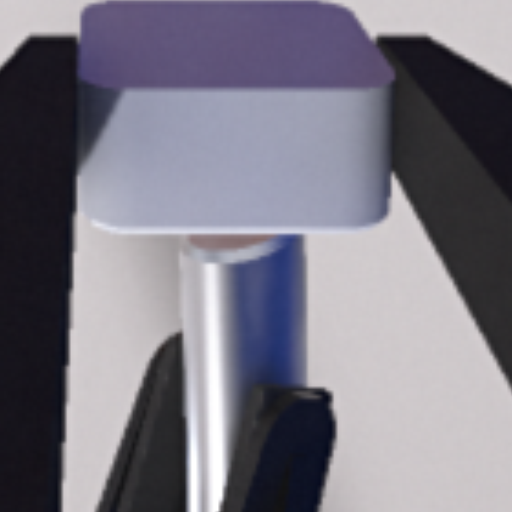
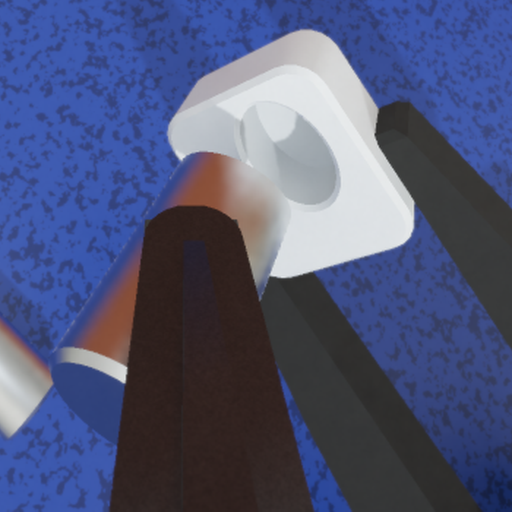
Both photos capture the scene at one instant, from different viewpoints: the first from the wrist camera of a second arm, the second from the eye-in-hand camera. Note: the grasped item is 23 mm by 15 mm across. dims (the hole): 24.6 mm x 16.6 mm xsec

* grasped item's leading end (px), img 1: [243, 222]
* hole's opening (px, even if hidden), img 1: [192, 160]
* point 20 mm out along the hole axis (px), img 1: [190, 296]
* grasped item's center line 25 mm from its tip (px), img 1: [247, 384]
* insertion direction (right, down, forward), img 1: [0.00, -0.98, -0.21]
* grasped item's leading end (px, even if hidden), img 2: [235, 188]
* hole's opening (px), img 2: [286, 157]
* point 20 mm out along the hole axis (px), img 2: [263, 222]
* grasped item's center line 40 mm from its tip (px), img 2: [146, 358]
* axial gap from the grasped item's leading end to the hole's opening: 10.2 mm
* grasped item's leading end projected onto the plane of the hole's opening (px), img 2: [248, 158]
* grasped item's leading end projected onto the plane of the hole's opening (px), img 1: [244, 152]

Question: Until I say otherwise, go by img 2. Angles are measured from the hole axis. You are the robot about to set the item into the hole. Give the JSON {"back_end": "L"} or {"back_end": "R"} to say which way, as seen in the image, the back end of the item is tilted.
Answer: {"back_end": "L"}

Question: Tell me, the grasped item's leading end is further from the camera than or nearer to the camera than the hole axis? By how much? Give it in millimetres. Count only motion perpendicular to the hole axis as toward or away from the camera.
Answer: further, 4.0 mm

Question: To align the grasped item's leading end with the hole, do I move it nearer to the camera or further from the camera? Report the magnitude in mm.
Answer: nearer, 4.0 mm

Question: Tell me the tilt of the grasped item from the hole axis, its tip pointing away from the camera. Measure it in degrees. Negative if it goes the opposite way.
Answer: -1.4

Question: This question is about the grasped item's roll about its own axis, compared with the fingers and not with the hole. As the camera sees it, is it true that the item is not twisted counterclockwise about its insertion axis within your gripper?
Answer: Yes

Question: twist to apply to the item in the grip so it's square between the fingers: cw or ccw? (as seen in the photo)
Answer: ccw

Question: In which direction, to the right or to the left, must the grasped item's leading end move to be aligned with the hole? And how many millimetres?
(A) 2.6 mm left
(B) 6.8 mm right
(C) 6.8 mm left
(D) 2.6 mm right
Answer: B

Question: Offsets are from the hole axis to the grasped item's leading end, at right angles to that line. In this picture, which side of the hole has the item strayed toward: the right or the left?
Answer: It has strayed toward the left.

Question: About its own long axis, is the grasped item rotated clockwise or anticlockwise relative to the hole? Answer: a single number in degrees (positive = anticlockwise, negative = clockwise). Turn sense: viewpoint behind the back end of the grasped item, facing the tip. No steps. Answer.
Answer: 37.1

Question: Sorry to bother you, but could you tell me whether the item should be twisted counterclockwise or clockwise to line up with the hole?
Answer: Clockwise
